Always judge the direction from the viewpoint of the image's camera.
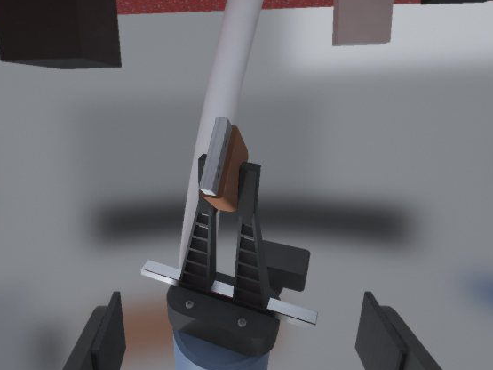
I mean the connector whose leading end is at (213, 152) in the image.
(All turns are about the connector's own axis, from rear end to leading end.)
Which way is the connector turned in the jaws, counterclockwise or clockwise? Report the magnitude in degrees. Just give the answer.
3 deg counterclockwise
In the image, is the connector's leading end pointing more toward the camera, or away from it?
Toward
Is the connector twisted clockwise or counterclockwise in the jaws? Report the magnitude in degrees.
3 deg counterclockwise
